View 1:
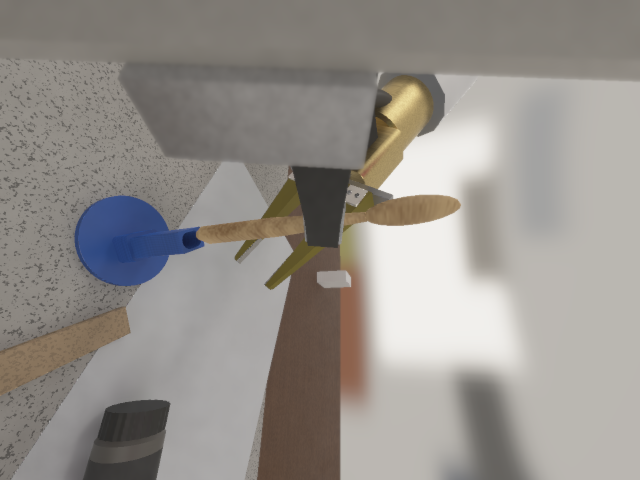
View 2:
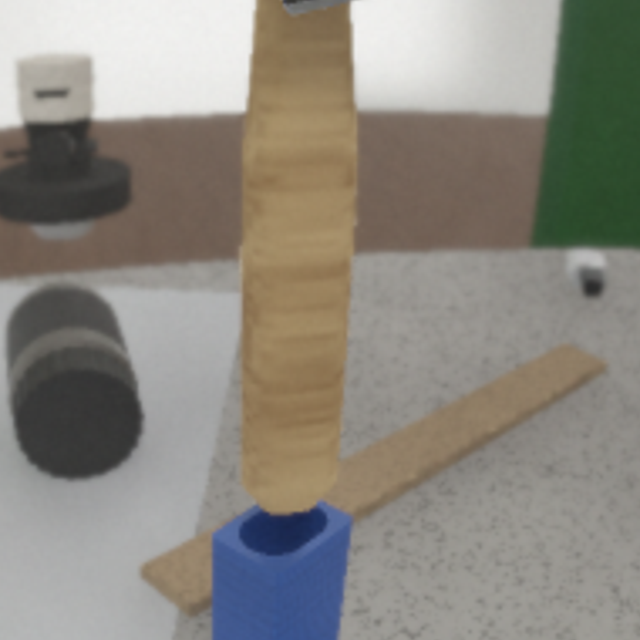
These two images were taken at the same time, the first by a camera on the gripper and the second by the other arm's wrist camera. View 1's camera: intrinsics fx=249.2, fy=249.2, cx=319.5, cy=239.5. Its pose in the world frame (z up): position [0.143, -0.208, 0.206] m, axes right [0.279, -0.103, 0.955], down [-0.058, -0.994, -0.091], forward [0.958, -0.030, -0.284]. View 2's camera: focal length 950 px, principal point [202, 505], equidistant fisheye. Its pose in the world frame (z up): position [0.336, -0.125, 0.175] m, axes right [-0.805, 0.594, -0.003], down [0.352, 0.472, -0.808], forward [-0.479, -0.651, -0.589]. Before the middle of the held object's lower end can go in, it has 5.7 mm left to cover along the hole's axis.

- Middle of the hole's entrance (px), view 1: [192, 239]
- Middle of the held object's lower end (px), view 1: [200, 235]
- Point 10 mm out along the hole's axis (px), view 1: [206, 238]
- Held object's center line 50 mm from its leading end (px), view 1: [278, 226]
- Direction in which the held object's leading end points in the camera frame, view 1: [-0.96, 0.09, 0.27]
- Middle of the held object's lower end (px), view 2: [288, 501]
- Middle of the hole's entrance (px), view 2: [283, 526]
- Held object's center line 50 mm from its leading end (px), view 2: [300, 141]
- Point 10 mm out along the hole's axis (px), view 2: [287, 468]
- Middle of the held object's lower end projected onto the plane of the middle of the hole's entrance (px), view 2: [285, 534]
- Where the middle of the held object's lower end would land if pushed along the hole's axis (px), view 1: [193, 236]
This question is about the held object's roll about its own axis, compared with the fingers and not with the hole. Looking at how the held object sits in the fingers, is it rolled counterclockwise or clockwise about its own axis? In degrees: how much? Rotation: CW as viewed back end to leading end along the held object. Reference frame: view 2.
Counterclockwise, 14°
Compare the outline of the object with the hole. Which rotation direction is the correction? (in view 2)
Counterclockwise
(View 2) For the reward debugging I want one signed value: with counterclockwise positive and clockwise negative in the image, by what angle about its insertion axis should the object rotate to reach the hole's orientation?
34°
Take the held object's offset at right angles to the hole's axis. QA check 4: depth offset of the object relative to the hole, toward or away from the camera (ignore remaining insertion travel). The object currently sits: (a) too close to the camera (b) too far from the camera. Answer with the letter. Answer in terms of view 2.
a
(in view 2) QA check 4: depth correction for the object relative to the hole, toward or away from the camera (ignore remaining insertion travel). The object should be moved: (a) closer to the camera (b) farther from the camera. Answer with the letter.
b
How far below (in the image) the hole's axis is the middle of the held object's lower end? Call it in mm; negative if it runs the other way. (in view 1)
-1.6
